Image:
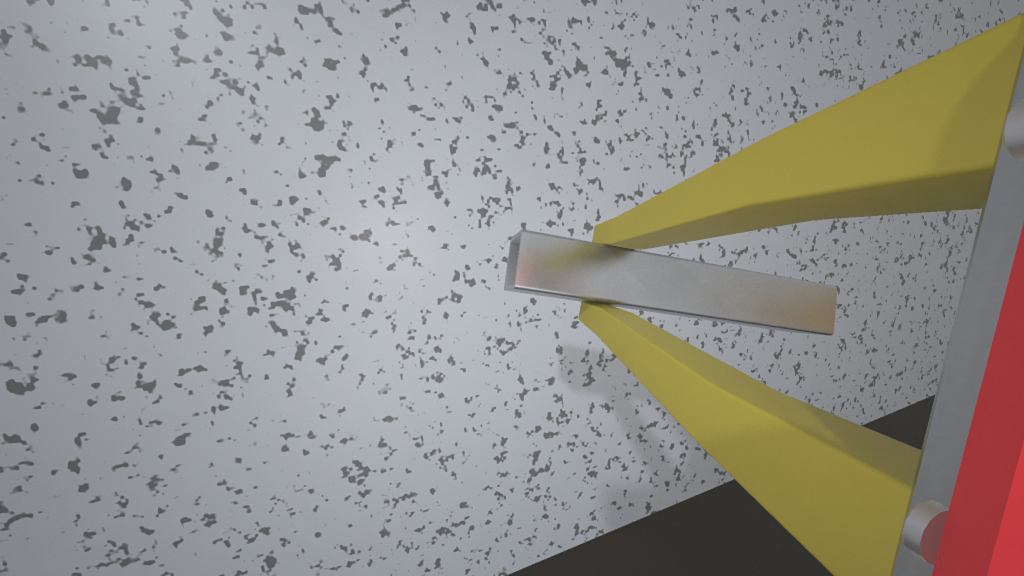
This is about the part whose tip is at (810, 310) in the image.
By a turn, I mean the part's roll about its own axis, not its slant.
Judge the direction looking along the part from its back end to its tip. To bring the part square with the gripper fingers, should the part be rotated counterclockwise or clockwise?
Clockwise

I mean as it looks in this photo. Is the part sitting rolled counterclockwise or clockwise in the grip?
Counterclockwise

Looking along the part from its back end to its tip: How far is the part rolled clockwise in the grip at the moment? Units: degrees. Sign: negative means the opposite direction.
-8
